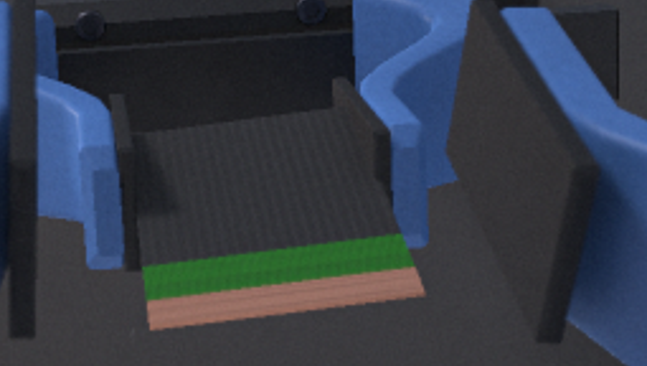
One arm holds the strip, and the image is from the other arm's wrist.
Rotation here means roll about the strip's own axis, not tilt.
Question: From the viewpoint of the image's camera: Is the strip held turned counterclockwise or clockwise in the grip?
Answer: counterclockwise
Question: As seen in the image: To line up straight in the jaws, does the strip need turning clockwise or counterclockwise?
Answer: clockwise
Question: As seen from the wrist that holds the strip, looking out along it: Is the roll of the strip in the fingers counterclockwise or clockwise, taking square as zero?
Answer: clockwise
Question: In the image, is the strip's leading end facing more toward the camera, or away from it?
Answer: toward
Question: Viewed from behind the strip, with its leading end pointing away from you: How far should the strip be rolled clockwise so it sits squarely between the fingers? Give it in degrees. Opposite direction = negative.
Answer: -4
